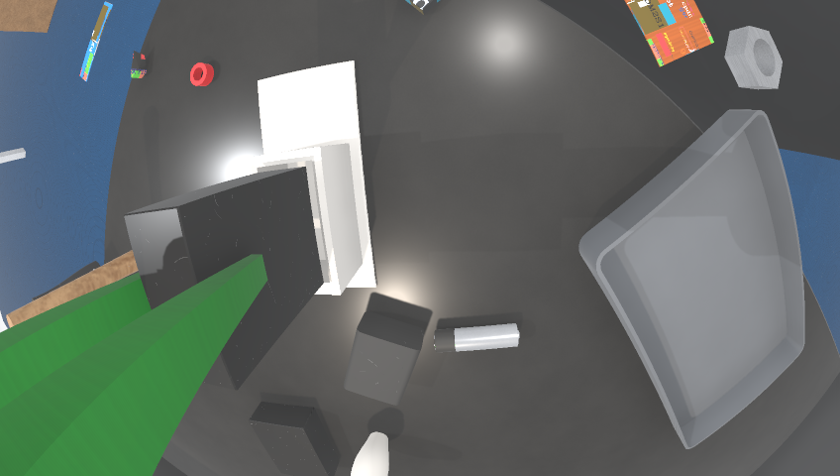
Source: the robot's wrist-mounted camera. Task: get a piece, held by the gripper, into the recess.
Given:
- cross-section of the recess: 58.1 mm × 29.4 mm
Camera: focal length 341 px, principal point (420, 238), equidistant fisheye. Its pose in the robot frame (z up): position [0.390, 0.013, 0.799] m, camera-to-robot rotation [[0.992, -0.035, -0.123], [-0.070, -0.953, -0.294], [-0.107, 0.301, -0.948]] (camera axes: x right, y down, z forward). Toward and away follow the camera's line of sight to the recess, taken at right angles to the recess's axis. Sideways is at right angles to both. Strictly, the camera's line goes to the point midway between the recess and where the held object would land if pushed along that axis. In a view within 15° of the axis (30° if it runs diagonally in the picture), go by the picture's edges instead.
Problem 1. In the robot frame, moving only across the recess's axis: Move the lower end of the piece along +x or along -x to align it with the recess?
-x
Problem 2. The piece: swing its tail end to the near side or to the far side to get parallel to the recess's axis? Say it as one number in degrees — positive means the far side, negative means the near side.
0
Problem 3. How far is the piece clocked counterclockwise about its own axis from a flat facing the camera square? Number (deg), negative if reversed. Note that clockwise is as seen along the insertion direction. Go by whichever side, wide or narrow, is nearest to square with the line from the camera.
-25
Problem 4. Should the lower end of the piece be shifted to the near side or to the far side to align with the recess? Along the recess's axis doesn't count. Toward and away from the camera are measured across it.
Far side
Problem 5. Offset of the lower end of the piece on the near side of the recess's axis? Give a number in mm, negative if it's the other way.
1.3
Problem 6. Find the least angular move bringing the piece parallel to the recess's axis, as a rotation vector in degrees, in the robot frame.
[0, 0, 0]
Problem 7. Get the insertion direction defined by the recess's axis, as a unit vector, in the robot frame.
[0.00, 0.00, -1.00]
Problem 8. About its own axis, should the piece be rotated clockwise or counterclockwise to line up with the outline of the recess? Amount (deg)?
0°
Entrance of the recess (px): (290, 226)
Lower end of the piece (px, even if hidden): (290, 228)
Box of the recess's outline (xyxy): [254, 160, 328, 284]
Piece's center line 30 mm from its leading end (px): (255, 250)
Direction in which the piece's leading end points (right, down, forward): [0.10, -0.30, 0.95]
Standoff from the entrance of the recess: 2.6 mm
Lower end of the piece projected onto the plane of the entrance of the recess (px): (292, 226)
